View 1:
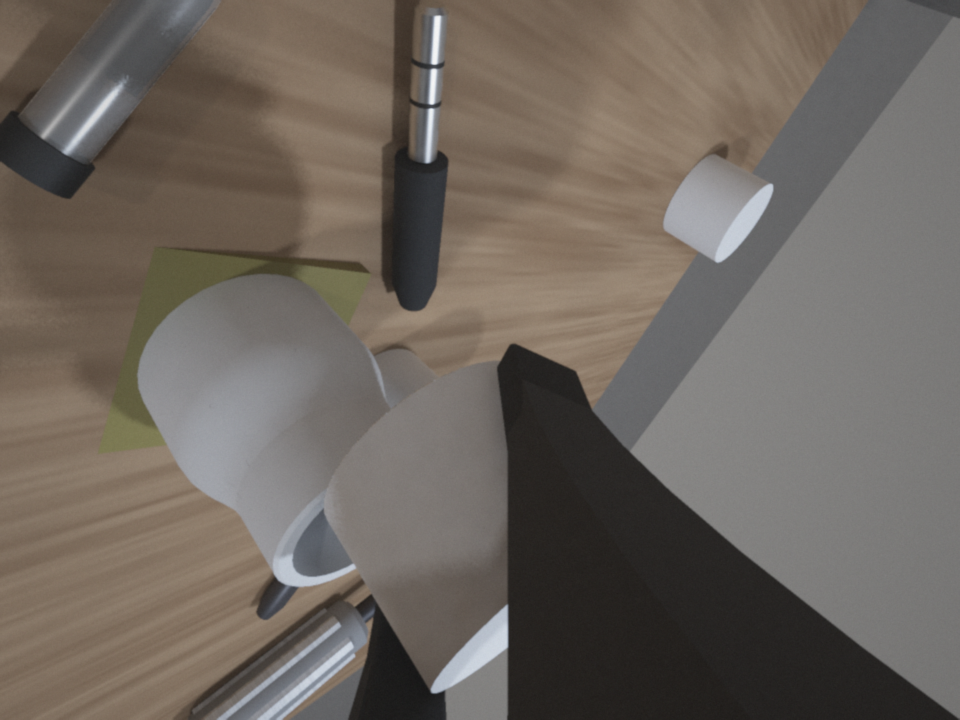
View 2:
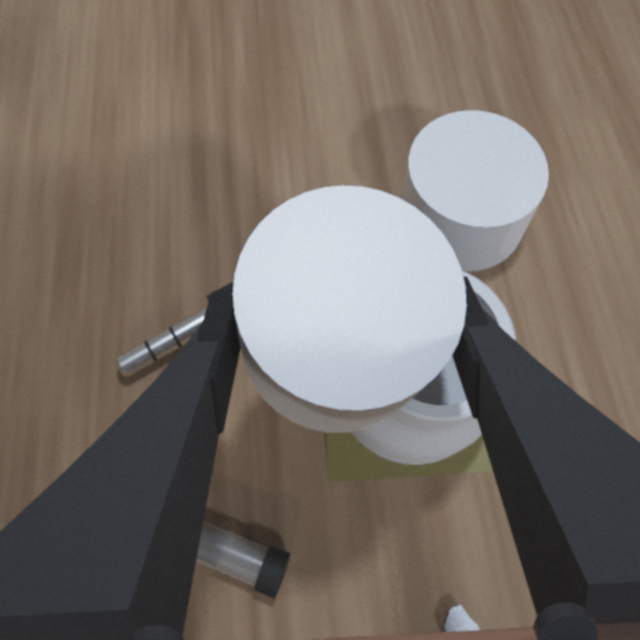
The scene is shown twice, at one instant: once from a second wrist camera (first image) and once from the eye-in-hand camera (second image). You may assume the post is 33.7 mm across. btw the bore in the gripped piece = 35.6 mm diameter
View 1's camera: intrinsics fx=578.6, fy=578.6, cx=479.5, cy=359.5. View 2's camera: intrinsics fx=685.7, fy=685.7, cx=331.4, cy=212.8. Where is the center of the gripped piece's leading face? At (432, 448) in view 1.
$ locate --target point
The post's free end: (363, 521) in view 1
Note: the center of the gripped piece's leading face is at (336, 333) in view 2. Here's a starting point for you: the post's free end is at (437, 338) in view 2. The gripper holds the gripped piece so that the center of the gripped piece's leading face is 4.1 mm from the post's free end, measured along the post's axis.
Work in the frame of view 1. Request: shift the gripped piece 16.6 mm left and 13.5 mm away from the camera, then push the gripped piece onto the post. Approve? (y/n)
No. Swing the gripped piece's back end 3 deg right and 3 deg toward the camera, pivoting on its leading end. Then make that move, and guide it straight on.
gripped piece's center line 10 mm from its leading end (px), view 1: (468, 495)
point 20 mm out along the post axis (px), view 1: (428, 611)
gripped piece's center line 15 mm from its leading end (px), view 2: (343, 313)
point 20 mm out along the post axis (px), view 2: (452, 312)
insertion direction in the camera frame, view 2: [0.00, 0.41, 0.91]
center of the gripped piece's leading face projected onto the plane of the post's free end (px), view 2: (336, 338)
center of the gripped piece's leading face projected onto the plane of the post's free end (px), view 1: (418, 432)
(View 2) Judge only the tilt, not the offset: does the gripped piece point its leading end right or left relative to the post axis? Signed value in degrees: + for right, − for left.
-4
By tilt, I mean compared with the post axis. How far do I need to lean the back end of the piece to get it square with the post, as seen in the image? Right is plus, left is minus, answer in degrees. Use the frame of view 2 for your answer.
-4°
